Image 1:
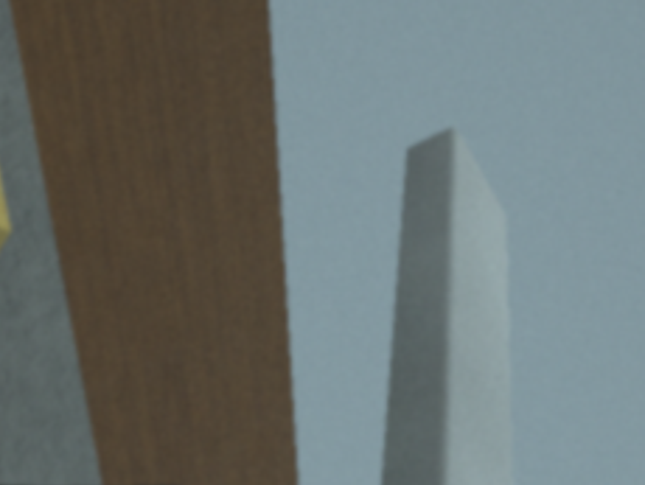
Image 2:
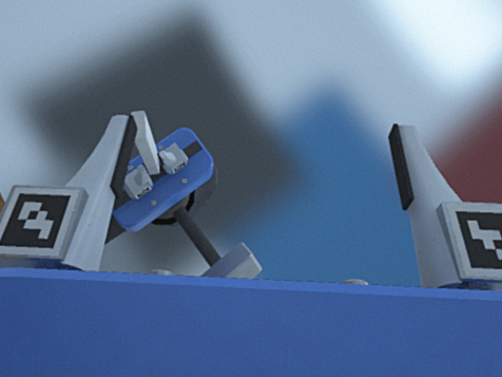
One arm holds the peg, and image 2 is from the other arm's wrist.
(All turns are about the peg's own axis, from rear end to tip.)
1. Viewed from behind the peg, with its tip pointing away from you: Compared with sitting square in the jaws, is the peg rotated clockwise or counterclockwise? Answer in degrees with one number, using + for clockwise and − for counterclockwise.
-29
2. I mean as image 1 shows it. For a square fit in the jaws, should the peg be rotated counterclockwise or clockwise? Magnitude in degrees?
29° clockwise
